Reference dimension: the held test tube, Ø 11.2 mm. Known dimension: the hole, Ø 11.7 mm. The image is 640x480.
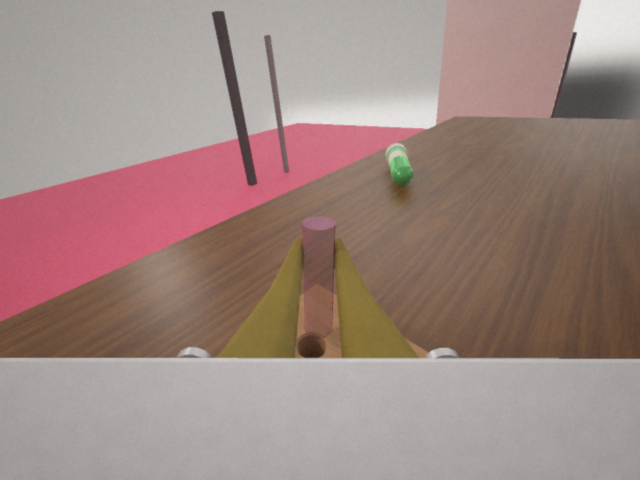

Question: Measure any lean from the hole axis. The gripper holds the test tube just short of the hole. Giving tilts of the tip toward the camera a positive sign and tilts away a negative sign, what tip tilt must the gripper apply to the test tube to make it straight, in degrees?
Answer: -7°

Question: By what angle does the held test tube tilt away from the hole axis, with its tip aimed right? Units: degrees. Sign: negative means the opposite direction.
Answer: 0

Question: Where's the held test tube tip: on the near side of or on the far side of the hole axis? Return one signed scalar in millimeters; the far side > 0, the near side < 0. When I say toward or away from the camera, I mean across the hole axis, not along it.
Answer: 3.4

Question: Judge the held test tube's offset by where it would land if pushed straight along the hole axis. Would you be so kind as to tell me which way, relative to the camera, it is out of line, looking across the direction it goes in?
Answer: Away from the camera

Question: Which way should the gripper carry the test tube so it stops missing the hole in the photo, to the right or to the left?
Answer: It should carry it to the left.

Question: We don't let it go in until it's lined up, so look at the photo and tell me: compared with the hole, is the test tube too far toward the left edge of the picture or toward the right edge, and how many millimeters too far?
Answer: Toward the right edge, 2.6 mm

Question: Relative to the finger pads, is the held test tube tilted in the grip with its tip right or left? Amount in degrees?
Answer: 0 degrees

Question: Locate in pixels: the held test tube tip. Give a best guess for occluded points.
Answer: (318, 329)

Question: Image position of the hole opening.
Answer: (311, 345)

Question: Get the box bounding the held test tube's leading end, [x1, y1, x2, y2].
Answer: [306, 320, 330, 338]

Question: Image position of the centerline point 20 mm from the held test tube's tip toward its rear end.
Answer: (318, 288)

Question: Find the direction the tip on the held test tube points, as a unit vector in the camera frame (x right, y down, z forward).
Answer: [0.00, 0.89, 0.46]

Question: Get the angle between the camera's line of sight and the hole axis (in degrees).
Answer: 37 degrees

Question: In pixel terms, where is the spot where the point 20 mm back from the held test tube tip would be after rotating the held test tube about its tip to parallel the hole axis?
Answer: (319, 293)

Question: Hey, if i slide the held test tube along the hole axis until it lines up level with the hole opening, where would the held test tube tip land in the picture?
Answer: (318, 338)
